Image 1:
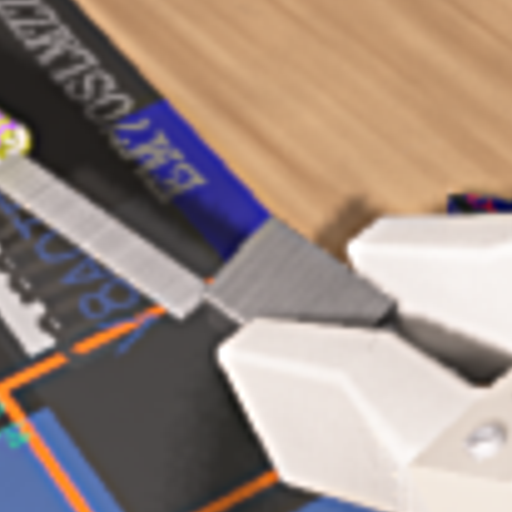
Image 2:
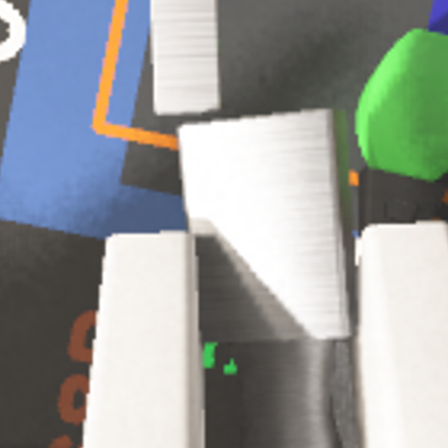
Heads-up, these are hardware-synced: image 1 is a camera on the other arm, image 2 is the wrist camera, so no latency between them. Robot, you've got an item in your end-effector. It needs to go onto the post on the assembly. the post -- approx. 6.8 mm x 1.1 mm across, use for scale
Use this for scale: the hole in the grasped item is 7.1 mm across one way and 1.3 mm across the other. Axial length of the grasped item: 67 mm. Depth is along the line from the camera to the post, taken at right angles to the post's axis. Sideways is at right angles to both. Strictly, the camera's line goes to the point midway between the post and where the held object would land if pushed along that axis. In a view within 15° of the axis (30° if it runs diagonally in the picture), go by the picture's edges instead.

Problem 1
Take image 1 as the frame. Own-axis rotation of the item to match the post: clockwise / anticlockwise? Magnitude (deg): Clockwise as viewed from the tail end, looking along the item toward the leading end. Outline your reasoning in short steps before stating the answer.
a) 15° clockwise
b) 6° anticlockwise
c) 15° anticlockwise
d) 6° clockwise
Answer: Across its leading end, its midline runs from (204, 309) to (276, 229)
Matched to the post, that would run from (203, 302) to (277, 237)
So it's rolled about 15° anticlockwise
Final answer: a
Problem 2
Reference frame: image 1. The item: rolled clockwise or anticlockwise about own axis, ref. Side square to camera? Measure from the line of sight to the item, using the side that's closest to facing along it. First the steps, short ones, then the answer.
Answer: Across its leading end, its midline runs from (204, 309) to (276, 229)
Square to the camera, that would run from (208, 315) to (273, 223)
So it's rolled about 17° clockwise
Final answer: clockwise
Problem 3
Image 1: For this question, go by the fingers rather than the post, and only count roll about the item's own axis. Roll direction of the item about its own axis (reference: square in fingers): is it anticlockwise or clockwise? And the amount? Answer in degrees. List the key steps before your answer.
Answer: Across its leading end, its midline runs from (204, 309) to (276, 229)
Square in the fingers, that would run from (203, 302) to (277, 236)
So it's rolled about 15° anticlockwise
Final answer: 15° anticlockwise
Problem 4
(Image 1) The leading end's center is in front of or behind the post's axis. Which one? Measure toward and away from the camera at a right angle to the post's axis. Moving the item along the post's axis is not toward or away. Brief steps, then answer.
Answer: Image 1: leading end at (240, 269), post at (198, 305)
Image 2: leading end at (262, 116), post at (187, 112)
Let g be the gap along the axis, d the offset away from image 1's camera, and s the offset downward in image 1
s ≈ -7.4 mm
In image 1 it looks 2.0 mm out along the axis: 0.85 g + 0.52 d + 0.01 s = 2.0
In image 2 it looks 7.5 mm across the axis (right is positive): 0.55 d - 0.84 s = 7.5
Solving: g = 1.0 mm, d = 2.3 mm
Final answer: behind
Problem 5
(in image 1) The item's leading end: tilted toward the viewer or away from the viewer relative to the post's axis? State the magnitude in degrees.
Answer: 8° toward
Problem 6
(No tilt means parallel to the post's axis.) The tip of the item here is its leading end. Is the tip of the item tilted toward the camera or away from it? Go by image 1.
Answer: toward
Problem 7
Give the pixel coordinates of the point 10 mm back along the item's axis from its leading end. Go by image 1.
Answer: (295, 308)
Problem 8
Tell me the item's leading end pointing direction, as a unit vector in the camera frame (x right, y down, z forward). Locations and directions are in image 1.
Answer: [-0.76, -0.49, 0.42]
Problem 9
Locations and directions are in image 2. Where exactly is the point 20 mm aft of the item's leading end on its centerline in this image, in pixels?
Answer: (279, 312)
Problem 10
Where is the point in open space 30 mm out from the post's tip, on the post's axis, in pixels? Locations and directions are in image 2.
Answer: (198, 403)
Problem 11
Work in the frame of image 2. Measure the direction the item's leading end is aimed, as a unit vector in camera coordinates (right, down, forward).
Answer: [-0.10, -0.98, -0.20]
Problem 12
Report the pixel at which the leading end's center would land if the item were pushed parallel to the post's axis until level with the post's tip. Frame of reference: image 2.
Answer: (262, 106)
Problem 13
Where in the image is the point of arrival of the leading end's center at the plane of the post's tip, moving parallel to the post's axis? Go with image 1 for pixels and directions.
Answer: (235, 265)
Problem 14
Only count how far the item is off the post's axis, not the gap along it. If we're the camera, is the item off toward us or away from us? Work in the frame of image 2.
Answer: toward us
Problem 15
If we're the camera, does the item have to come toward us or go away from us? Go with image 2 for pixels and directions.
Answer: away from us
